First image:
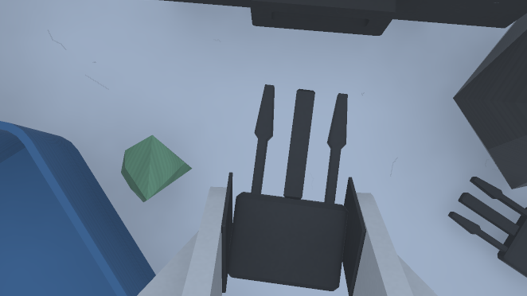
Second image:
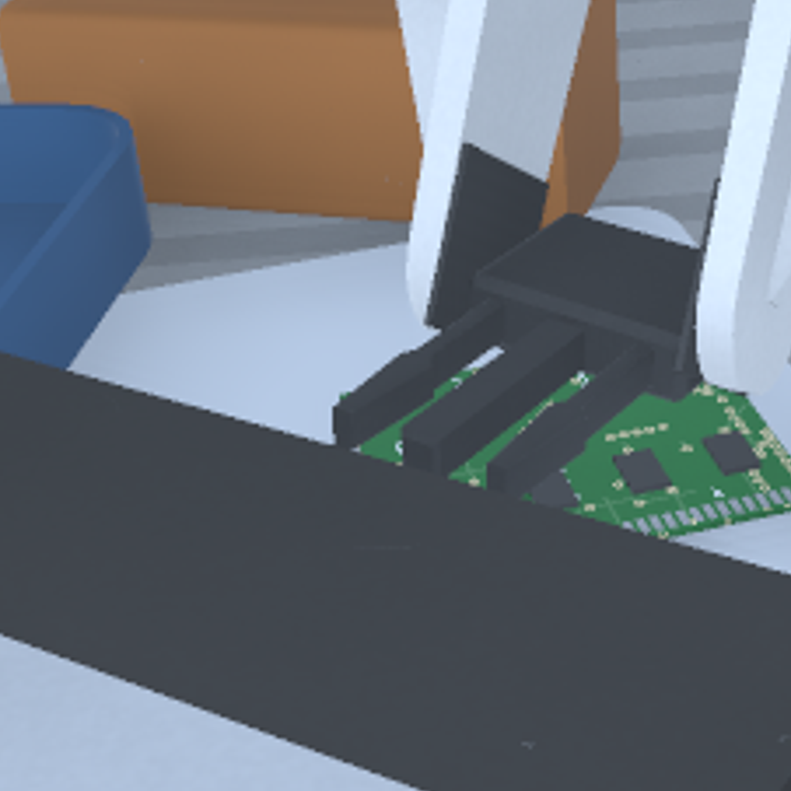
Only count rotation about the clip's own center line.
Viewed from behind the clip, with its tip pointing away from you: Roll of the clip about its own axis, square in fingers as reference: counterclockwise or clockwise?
Counterclockwise
